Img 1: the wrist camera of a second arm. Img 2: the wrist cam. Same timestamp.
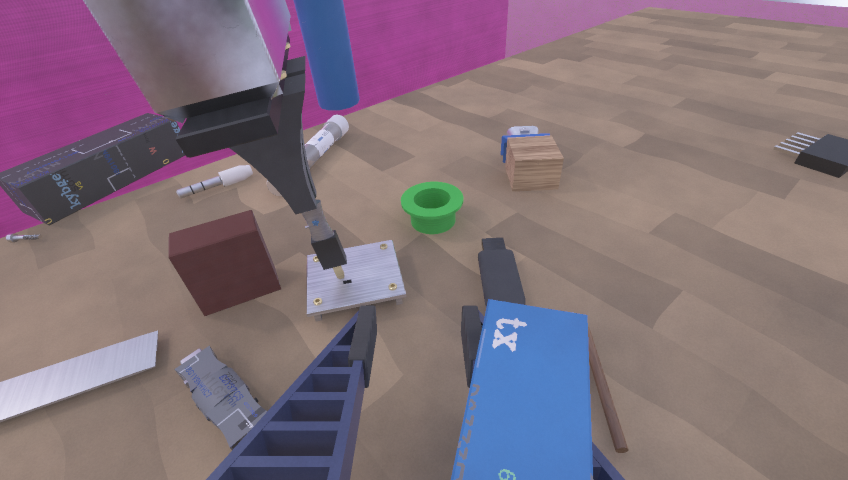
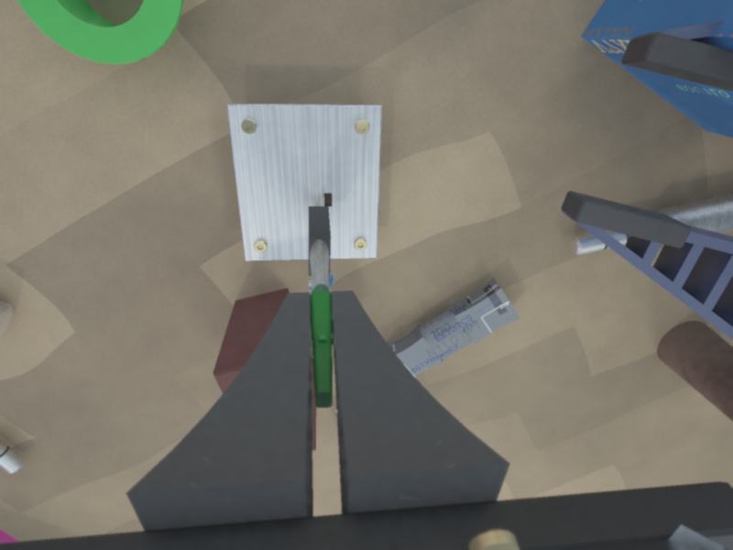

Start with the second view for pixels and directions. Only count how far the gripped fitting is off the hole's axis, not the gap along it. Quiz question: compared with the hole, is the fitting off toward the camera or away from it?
Away from it

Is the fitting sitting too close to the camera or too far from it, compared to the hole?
Too far

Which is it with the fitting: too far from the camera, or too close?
Too far from the camera, 2 mm.

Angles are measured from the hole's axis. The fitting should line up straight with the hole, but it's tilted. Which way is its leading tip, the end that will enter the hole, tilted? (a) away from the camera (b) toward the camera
b

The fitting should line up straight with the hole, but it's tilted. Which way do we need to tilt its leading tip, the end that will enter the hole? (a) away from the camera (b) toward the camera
a

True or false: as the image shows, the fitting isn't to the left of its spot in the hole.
False

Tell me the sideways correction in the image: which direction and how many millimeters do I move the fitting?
Right, 3 mm

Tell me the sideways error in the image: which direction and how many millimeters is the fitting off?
Left, 3 mm
